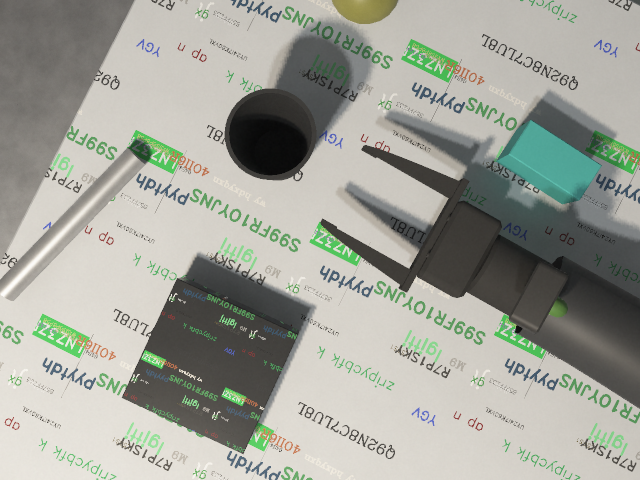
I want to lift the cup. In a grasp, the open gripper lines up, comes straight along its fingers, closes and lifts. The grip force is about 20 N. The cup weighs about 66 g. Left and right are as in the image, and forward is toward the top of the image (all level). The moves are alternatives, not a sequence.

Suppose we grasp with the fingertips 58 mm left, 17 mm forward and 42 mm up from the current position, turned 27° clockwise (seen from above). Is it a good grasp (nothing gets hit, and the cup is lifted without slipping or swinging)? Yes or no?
No

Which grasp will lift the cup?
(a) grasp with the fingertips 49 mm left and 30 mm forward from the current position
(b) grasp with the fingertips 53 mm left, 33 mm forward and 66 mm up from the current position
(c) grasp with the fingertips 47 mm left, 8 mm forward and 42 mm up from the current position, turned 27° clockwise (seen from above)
(a)

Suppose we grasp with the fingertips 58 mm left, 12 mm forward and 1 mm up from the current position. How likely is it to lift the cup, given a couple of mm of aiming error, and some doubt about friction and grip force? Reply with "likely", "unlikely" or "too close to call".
unlikely

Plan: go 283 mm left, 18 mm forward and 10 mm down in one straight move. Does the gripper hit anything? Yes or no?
Yes
